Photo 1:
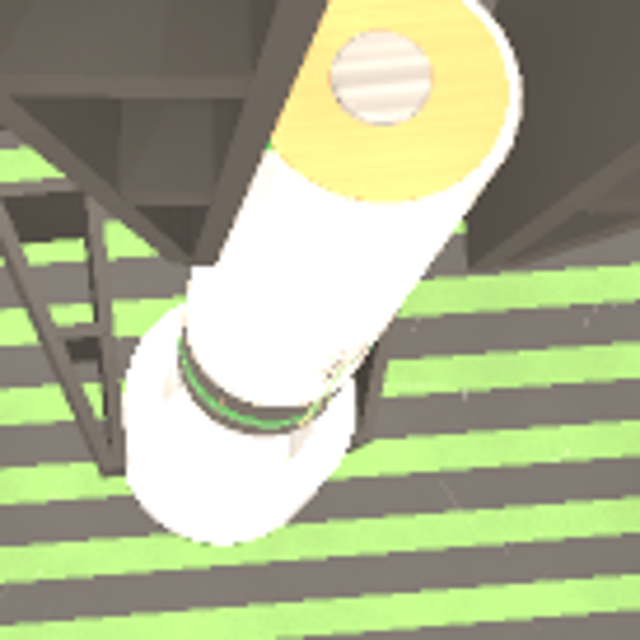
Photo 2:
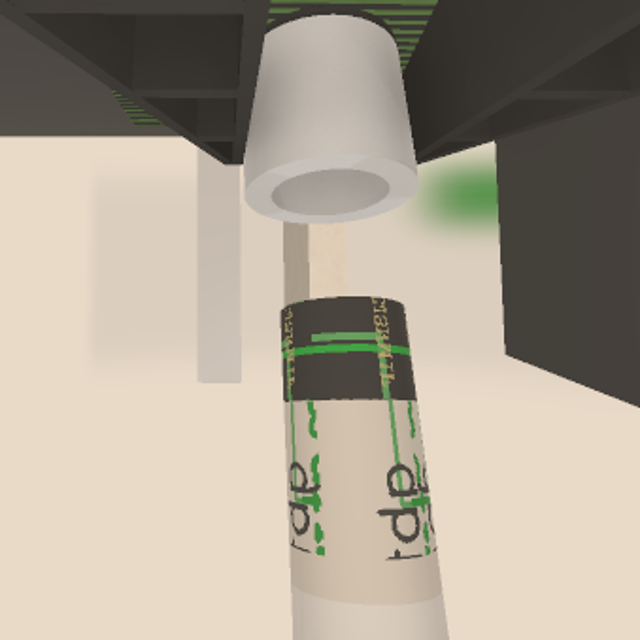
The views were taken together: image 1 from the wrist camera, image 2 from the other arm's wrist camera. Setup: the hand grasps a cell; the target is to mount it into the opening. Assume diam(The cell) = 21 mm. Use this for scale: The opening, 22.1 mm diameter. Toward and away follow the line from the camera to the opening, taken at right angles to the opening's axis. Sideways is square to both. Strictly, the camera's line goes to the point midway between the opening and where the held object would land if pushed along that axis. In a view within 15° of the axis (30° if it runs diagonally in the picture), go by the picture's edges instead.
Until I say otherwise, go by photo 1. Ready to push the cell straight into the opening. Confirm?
Yes. It's lined up and straight, so slide it straight in.
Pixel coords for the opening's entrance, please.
(239, 399)
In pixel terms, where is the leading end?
(260, 355)
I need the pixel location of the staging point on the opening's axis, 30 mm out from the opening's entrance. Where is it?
(268, 337)
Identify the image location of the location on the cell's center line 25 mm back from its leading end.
(289, 288)
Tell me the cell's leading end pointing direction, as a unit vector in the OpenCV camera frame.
[0.00, 0.28, 0.96]
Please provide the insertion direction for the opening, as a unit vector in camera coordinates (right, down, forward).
[0.00, 0.28, 0.96]
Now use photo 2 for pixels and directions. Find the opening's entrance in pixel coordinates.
(329, 194)
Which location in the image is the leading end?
(340, 308)
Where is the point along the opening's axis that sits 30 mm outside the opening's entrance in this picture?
(343, 359)
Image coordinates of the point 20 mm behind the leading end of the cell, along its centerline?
(351, 435)
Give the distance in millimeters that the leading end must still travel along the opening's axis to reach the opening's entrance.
22 mm
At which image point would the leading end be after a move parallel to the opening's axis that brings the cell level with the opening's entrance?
(330, 194)
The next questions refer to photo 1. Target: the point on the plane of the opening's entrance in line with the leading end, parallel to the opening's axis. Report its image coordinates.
(241, 398)
